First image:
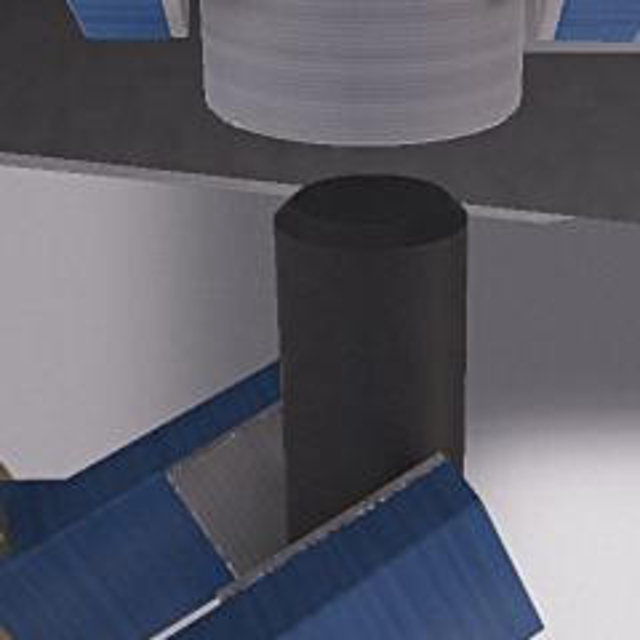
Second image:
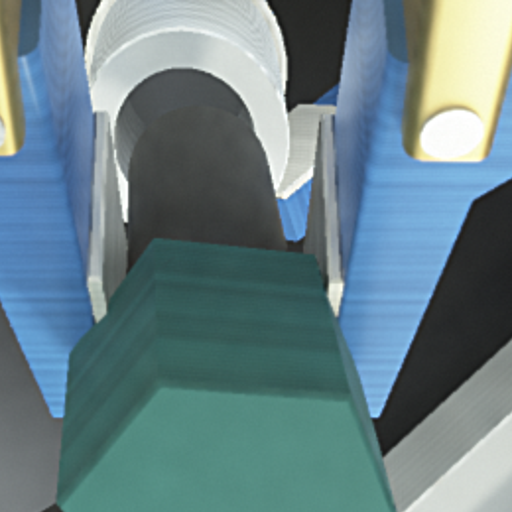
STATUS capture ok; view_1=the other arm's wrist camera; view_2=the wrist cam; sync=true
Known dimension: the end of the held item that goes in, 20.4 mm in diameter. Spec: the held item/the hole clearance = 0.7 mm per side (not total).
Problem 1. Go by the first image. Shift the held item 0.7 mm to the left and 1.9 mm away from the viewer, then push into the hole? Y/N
No. Swing the held item's back end 2.2° away from the viewer, pivoting on its tip. Then make that move, and push it straight in.
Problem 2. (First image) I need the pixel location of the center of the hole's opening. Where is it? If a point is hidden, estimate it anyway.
(363, 97)
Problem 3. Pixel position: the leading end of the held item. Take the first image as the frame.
(370, 197)
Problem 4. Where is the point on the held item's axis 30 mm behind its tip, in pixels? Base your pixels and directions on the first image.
(374, 449)
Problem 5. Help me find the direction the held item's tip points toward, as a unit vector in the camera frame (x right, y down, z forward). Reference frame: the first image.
[0.00, -0.93, -0.37]
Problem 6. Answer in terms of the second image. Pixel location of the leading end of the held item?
(198, 174)
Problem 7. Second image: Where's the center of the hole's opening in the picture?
(185, 144)
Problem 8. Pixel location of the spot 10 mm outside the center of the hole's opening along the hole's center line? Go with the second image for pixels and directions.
(184, 173)
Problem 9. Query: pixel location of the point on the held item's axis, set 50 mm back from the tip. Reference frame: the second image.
(219, 371)
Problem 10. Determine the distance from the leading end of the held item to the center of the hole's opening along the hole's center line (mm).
10.2 mm
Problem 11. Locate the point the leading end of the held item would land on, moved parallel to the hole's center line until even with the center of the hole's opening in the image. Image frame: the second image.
(198, 145)
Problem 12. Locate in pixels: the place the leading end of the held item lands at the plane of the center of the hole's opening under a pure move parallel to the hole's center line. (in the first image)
(371, 102)
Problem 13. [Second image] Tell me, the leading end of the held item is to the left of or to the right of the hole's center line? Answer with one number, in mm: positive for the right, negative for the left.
2.0
